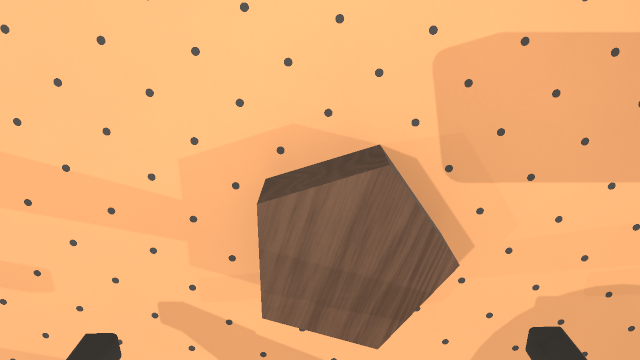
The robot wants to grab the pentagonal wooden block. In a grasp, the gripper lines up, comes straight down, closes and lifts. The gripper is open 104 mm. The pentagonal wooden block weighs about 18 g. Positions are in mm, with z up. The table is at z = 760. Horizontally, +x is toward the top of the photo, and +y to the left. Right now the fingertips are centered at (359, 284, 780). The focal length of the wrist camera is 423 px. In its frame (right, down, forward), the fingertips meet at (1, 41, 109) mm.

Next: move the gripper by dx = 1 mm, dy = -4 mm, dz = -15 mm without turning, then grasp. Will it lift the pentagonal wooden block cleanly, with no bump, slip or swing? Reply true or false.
false

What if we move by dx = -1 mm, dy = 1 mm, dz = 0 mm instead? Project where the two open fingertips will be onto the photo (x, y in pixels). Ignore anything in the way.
(115, 346) and (520, 340)
